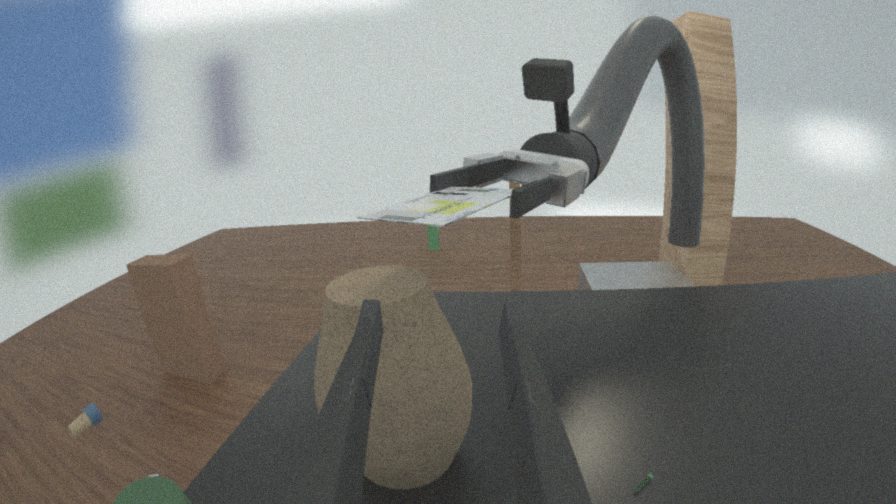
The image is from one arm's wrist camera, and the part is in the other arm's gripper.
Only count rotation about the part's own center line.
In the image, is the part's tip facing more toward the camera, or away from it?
Toward
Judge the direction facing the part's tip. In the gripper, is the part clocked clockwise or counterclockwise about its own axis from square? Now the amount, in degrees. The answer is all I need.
Counterclockwise, 8°
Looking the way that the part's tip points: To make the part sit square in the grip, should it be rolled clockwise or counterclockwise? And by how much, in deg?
Counterclockwise, 8°
